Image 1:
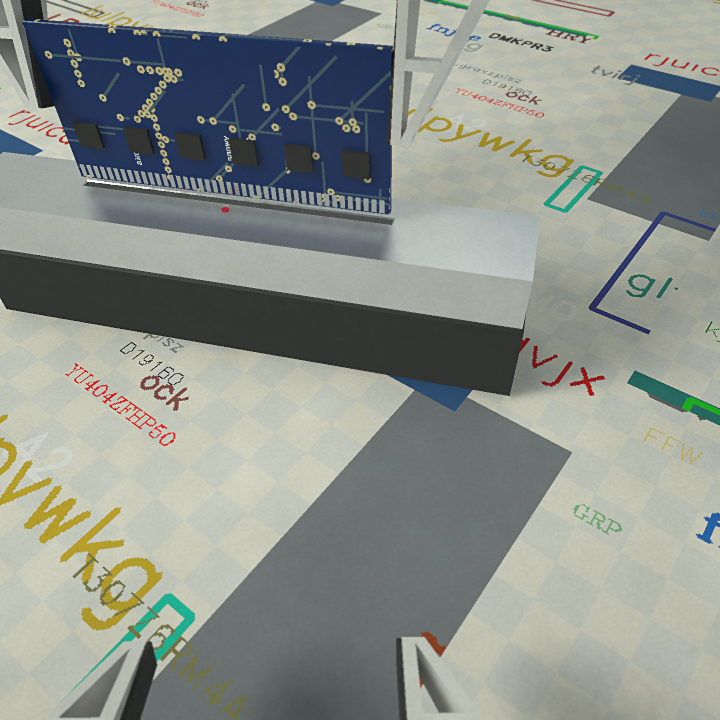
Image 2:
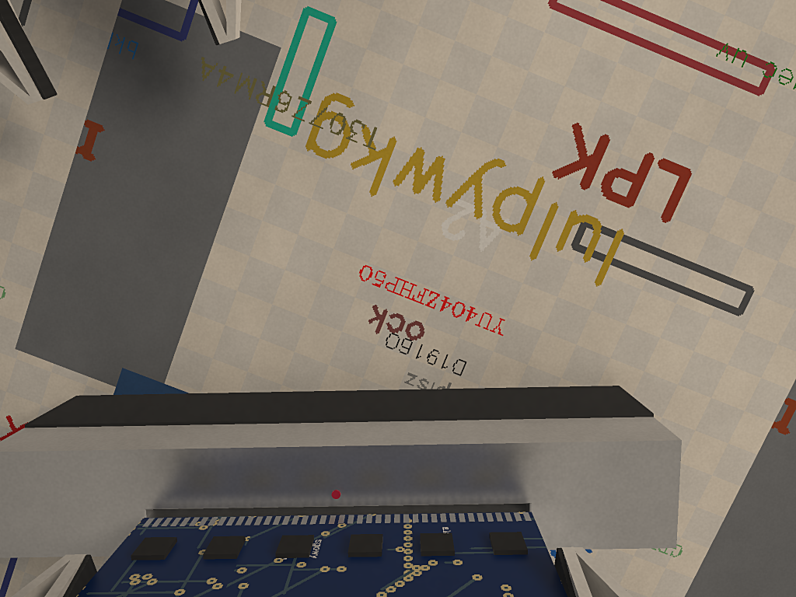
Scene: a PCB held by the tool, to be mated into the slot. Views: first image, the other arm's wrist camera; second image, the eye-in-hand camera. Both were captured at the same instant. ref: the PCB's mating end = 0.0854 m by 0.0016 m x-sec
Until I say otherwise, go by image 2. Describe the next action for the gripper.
It's lined up and straight, so slide it straight in.
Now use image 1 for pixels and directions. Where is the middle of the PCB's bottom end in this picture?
(229, 193)
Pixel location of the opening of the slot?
(231, 201)
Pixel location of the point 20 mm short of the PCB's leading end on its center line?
(214, 120)
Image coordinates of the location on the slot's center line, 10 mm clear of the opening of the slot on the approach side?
(224, 166)
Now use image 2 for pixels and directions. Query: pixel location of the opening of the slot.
(336, 512)
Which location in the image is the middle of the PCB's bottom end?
(336, 517)
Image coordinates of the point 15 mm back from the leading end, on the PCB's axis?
(328, 557)
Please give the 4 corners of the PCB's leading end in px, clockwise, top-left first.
(152, 517), (522, 511), (522, 518), (153, 524)
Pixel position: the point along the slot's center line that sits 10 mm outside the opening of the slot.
(331, 536)
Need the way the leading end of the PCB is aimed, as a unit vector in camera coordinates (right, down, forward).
[0.01, -0.14, 0.99]
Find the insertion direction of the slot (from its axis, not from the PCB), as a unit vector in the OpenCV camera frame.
[0.01, -0.14, 0.99]
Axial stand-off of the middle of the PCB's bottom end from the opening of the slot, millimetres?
2.1 mm
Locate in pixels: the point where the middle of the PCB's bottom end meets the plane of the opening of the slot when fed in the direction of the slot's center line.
(337, 512)
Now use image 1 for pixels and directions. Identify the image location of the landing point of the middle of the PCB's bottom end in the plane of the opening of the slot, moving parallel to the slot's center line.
(231, 200)
